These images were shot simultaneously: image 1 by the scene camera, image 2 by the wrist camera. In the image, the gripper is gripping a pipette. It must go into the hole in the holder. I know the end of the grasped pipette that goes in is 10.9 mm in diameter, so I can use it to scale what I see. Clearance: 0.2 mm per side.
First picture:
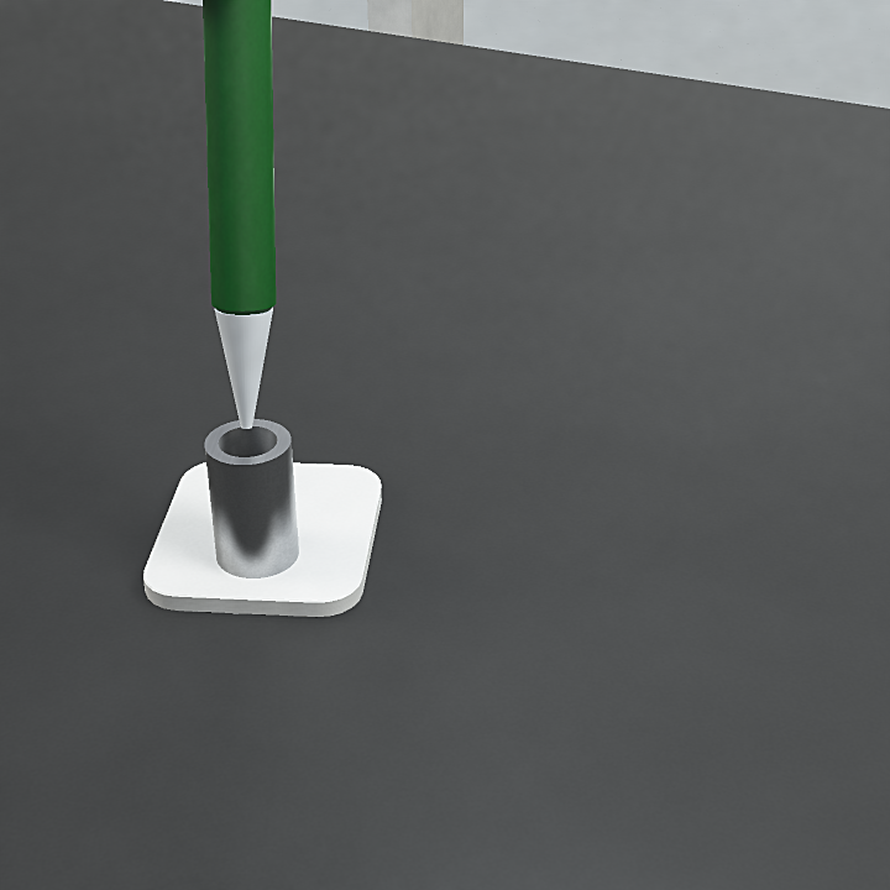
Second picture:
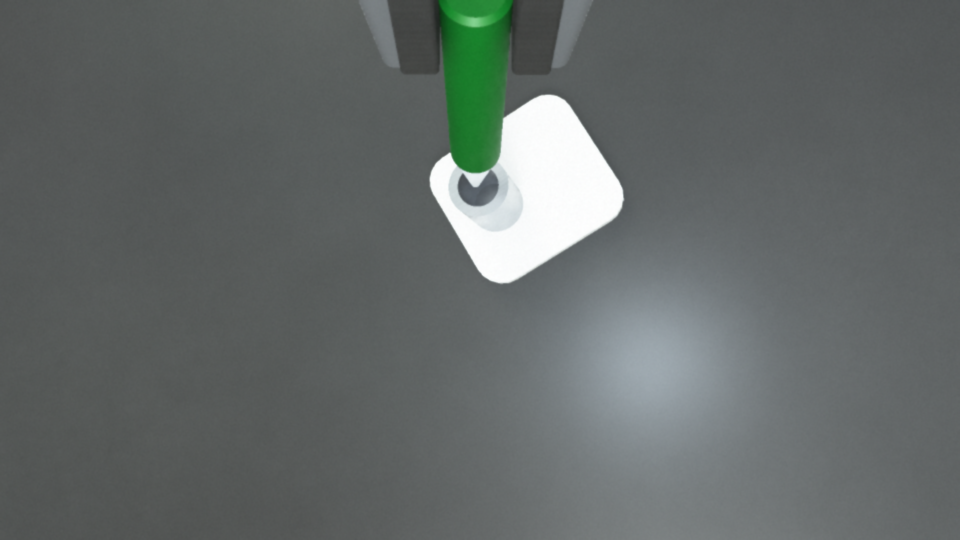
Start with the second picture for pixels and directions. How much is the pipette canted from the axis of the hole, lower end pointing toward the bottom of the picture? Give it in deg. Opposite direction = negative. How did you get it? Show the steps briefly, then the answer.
Lower end at [475, 183]
50 mm back along its center line: [475, 104]
If it were straight, that would be at [425, 131]
The difference has a component of 26.6 px toward the top of the picture
At about 4.7 px/mm, that's 26.6 / 4.7 = 5.7 mm
Its top leans asin(5.7 / 50) = 7° that way, so its lower end points toward the bottom of the picture
Final answer: 7
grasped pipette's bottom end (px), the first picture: [246, 427]
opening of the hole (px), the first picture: [247, 441]
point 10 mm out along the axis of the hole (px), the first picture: [244, 396]
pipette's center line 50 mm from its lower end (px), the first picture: [240, 166]
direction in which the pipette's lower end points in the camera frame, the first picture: [-0.02, 0.95, 0.32]
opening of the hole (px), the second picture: [478, 185]
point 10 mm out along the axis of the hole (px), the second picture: [470, 177]
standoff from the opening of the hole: 3.2 mm
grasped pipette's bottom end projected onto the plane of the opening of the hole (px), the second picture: [478, 185]
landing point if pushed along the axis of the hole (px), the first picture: [247, 441]
